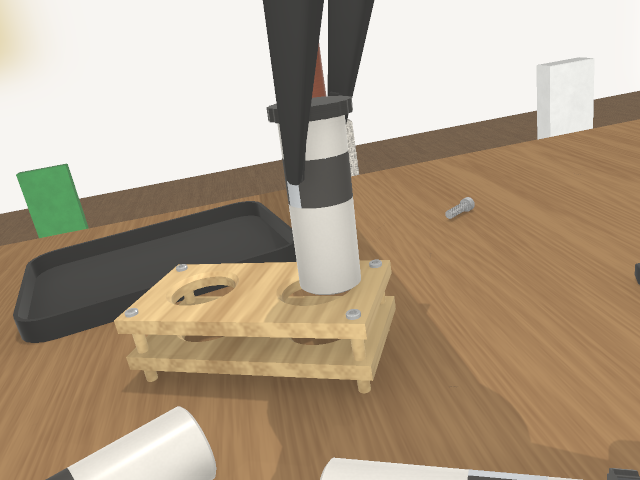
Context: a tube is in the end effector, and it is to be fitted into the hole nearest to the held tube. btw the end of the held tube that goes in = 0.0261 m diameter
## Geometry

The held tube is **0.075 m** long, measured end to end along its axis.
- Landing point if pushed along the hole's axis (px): (330, 284)
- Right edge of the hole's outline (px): (349, 280)
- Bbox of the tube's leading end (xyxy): [303, 271, 358, 294]

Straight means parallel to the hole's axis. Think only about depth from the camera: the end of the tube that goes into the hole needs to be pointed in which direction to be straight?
Away from the camera

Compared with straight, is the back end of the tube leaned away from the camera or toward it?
Away from the camera
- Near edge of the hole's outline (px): (317, 302)
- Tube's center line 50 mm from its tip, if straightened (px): (312, 169)
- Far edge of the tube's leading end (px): (328, 272)
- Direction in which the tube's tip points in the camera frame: [0.12, 0.94, 0.33]
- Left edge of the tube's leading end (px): (303, 286)

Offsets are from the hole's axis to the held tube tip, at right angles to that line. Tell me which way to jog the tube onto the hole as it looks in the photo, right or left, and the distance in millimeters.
Left, 6.8 millimeters
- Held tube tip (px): (330, 282)
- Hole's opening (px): (315, 286)

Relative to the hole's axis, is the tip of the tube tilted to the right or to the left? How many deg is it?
Left, 2°

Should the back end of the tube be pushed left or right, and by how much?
Left, 2°
